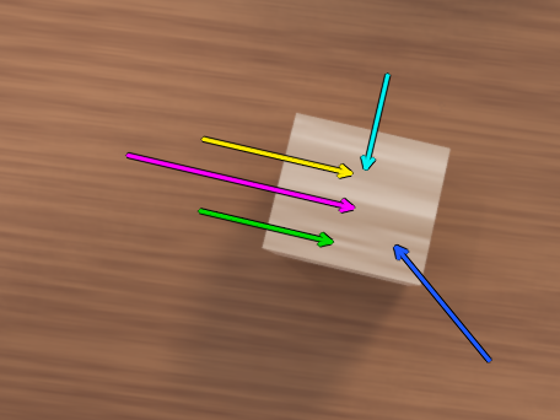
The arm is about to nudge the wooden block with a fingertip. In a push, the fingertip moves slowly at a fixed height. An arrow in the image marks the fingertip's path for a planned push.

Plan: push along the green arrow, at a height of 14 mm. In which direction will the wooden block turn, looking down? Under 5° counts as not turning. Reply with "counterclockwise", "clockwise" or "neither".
counterclockwise
